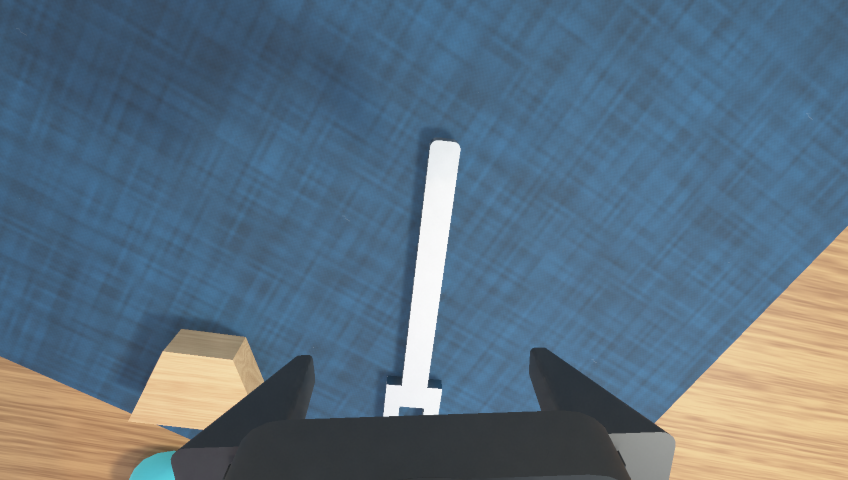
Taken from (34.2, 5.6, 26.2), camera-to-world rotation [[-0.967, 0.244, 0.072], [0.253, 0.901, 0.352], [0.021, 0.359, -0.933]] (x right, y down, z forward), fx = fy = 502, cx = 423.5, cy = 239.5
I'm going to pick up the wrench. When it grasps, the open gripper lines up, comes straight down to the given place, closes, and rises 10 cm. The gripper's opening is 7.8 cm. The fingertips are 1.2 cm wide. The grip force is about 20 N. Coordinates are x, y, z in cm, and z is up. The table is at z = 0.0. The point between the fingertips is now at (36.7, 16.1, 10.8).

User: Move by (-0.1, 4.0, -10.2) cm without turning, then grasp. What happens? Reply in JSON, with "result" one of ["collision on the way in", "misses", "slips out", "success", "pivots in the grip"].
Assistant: {"result": "success"}

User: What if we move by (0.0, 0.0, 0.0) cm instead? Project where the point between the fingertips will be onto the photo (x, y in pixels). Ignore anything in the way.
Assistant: (421, 365)

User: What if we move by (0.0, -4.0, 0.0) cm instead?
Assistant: (391, 266)

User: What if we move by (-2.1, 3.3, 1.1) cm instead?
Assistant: (502, 443)

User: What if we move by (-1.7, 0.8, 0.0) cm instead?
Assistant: (473, 372)

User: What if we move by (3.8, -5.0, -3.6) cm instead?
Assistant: (297, 231)

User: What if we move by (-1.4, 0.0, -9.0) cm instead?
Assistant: (445, 258)

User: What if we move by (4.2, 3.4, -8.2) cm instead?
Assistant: (360, 343)
